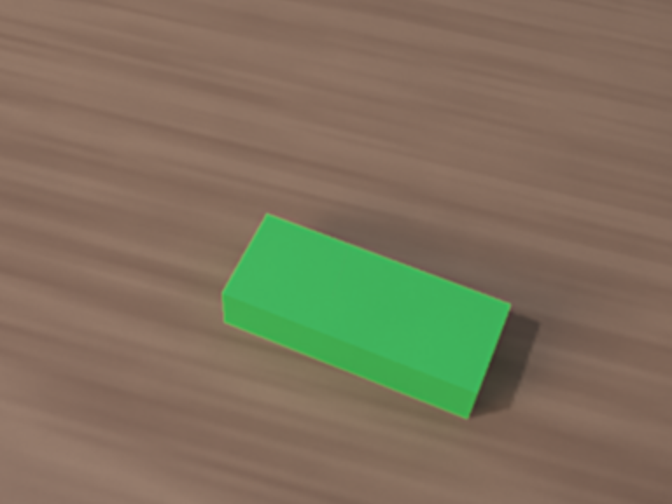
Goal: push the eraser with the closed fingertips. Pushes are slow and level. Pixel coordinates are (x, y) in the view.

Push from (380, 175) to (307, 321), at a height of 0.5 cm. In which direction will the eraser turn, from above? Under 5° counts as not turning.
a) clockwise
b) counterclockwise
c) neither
b
